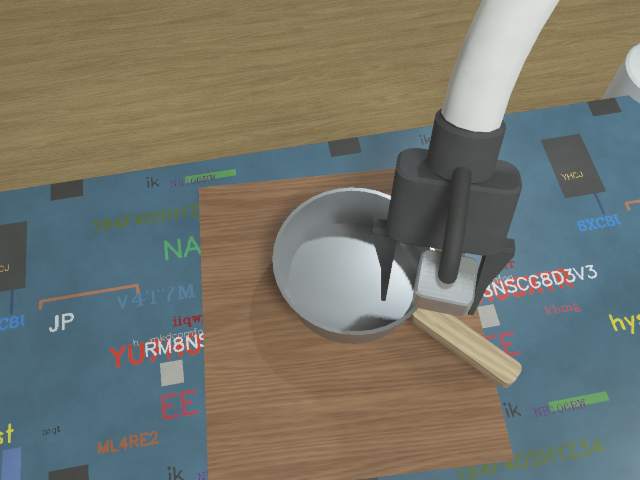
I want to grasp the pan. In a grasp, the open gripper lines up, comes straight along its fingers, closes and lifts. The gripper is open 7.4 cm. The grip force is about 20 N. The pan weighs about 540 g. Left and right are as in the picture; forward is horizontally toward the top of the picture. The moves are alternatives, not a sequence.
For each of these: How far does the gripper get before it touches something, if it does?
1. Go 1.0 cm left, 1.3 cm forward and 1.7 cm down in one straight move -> All the way
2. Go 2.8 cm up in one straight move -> All the way
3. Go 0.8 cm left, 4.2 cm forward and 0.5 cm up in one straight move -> All the way
